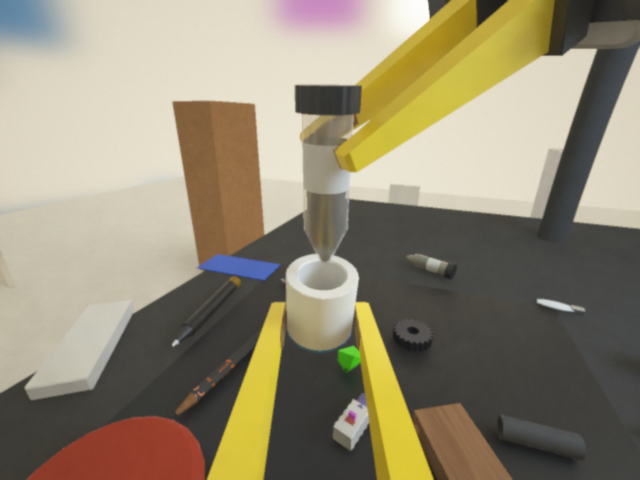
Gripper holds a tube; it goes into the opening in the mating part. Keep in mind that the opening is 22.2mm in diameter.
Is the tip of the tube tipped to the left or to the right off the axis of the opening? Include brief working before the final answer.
Tip at (325,260)
50 mm back along its center line: (327,146)
If it were straight, that would be at (331,148)
The difference has a component of 4.7 px to the left
At about 2.71 px/mm, that's 4.7 / 2.71 = 1.7 mm
Its rear end leans asin(1.7 / 50) = 2° that way, so its tip points to the right
So: Right

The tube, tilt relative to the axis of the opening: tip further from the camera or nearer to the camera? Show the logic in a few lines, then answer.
If it were straight, the tube would be seen about 55° from end-on
It's seen about 58° from end-on
Its rear end leans 58 - 55 = 3° further from the camera, so its tip points nearer to the camera
So: Nearer
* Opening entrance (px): (322,273)
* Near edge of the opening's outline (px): (321,289)
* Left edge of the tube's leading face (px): (319,260)
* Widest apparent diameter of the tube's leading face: 10 px
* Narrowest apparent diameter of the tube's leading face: 5 px
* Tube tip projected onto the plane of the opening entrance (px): (324,272)
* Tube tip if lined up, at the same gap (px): (322,261)
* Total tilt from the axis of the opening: 4°
